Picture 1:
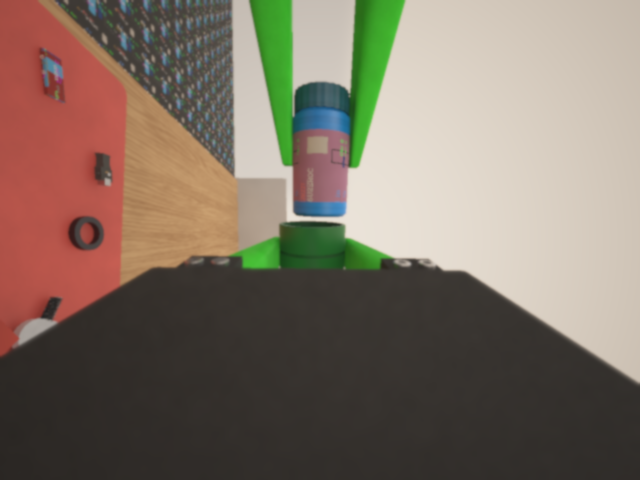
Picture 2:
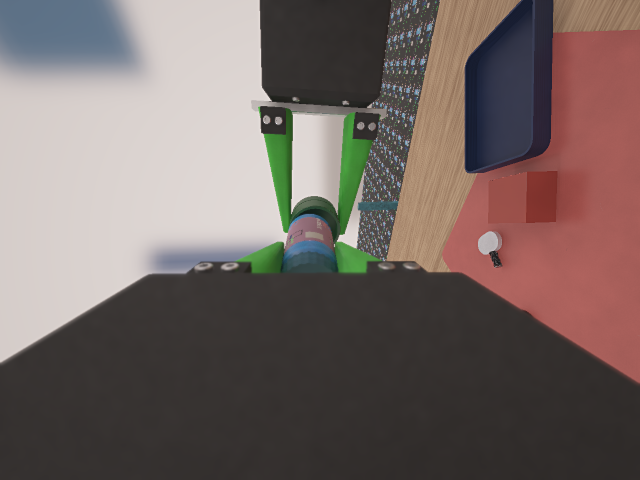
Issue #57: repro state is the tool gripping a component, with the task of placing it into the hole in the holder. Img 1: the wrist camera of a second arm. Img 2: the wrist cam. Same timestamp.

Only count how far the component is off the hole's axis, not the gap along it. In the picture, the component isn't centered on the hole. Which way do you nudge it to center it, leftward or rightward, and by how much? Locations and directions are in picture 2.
Rightward, 4.2 mm
